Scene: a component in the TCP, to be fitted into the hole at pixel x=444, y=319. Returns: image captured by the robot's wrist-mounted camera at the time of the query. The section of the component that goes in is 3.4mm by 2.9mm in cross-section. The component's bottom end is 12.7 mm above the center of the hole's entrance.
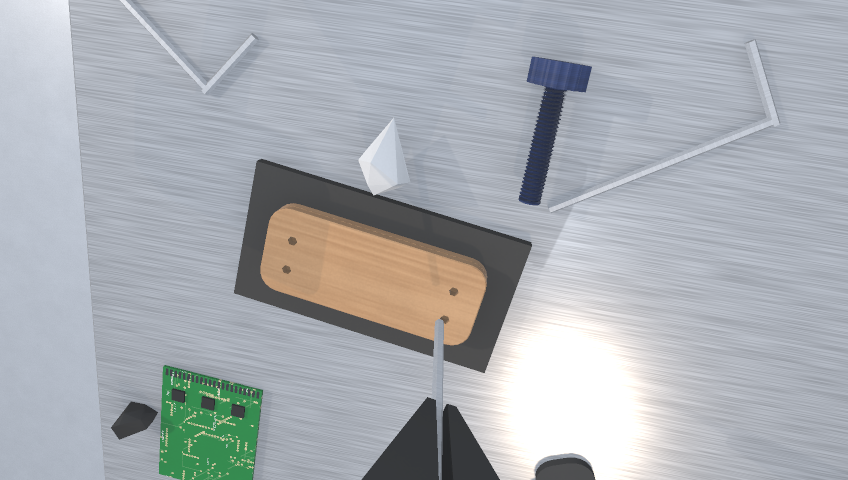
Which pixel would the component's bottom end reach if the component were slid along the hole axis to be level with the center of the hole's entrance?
[443, 306]

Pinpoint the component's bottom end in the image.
[439, 322]

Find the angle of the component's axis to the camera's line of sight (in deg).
29.2°

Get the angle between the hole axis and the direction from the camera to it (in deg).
27.8°

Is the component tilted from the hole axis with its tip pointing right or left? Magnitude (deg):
Left, 5.7°

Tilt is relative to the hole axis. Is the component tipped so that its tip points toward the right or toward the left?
Its tip points toward the left.

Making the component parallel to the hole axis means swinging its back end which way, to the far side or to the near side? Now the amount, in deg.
Near side, 0.5°

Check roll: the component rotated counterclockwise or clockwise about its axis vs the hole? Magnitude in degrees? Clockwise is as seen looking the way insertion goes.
Hard to tell from this view: probably between 20.0° clockwise and 10.0° counterclockwise. A closer look or another angle would help.

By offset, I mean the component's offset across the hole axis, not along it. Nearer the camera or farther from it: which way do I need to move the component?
Farther from it.

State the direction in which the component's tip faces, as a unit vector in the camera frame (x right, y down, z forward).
[0.04, -0.35, 0.94]
